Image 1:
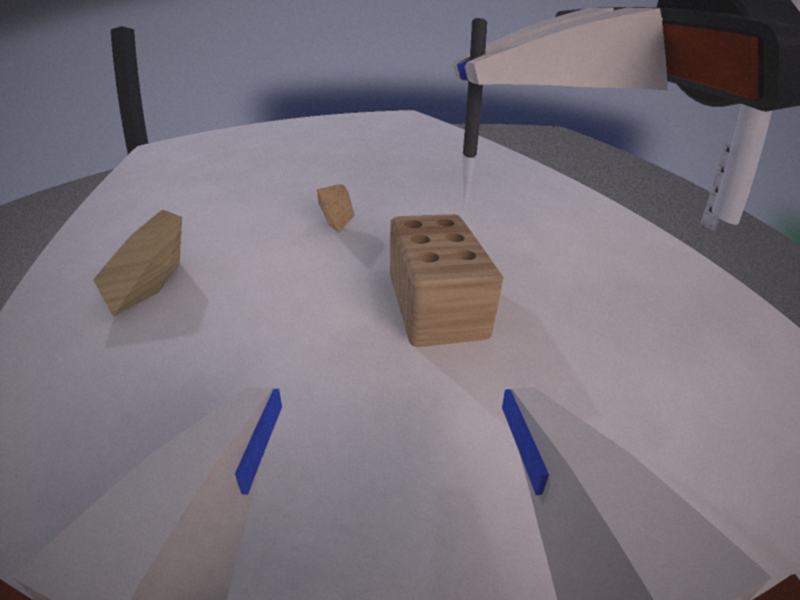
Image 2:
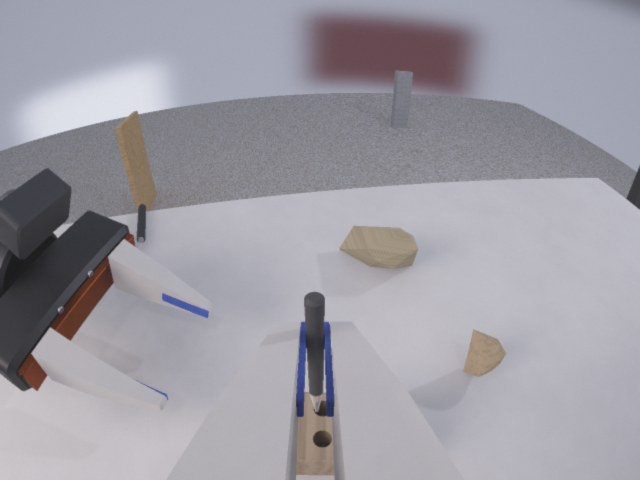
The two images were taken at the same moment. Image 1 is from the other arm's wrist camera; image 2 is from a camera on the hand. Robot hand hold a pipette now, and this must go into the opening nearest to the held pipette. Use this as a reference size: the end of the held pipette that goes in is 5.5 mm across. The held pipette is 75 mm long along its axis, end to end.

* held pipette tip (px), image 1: (464, 202)
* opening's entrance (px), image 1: (465, 254)
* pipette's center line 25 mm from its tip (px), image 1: (470, 144)
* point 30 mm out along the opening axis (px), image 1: (473, 193)
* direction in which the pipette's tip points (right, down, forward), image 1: [-0.02, 0.81, 0.58]
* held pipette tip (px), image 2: (316, 410)
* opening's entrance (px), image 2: (322, 438)
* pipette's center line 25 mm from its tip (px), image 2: (316, 385)
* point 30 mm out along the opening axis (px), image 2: (323, 417)
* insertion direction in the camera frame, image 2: [-0.01, 0.80, 0.61]
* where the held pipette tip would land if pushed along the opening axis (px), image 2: (316, 431)
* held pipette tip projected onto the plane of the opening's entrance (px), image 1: (458, 258)

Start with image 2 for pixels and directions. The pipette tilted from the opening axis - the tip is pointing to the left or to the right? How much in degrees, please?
0°

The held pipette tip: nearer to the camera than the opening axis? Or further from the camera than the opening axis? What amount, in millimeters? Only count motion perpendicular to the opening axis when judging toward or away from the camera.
4 mm further

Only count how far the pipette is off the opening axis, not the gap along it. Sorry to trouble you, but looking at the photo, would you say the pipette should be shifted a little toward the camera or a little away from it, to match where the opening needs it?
toward
